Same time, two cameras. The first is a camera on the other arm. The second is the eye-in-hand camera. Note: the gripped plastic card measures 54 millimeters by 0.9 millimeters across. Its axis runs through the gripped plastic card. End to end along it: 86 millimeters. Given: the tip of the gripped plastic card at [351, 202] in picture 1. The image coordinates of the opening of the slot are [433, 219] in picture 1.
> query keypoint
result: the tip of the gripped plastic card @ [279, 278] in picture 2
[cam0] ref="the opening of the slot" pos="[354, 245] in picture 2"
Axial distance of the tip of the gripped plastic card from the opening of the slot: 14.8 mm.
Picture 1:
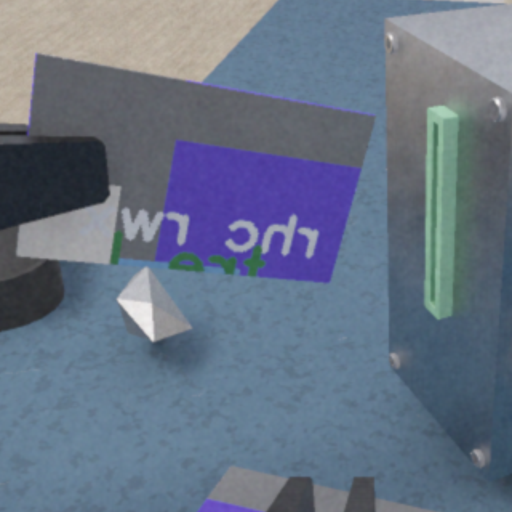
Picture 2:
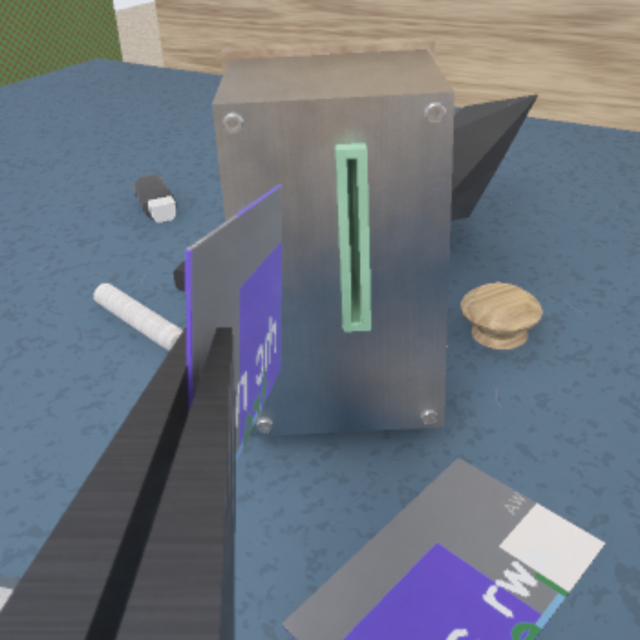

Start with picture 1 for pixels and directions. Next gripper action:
Swing the gripped plastic card's rear end 18.0° toward the bottom of the picture, pivoting on its leading end. Twist it 2.8° counterclockwise, as seen from its rear end. Shift the gripped plastic card 9 mm toward the bottom of the picture and 20 mm to the near side. Then guide it straight in.
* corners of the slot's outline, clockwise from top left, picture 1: [432, 121], [437, 125], [434, 307], [429, 302]
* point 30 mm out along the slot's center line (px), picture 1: [334, 242]
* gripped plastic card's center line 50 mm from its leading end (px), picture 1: [175, 179]
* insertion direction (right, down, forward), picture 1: [0.86, -0.25, 0.44]
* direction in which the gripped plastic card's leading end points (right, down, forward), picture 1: [0.87, 0.06, 0.48]
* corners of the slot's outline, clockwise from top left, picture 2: [346, 159], [357, 158], [361, 323], [352, 323]
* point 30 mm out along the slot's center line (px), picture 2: [361, 299]
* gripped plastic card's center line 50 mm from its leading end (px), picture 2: [239, 336]
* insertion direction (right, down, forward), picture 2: [-0.02, -0.43, 0.90]
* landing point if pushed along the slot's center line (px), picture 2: [281, 253]
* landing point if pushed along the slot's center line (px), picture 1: [397, 193]
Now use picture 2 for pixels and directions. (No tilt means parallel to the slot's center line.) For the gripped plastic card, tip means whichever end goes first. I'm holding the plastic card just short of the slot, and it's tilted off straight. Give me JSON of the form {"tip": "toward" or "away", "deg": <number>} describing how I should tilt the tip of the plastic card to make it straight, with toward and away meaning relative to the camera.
{"tip": "toward", "deg": 16.4}
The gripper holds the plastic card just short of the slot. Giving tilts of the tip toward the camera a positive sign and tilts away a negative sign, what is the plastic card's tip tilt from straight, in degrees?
-16.4°
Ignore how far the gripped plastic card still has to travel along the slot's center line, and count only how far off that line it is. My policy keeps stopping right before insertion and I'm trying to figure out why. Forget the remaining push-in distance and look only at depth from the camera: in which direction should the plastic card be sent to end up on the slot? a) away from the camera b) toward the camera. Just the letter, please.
b
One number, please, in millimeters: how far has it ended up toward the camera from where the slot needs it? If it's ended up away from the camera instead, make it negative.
-2 mm
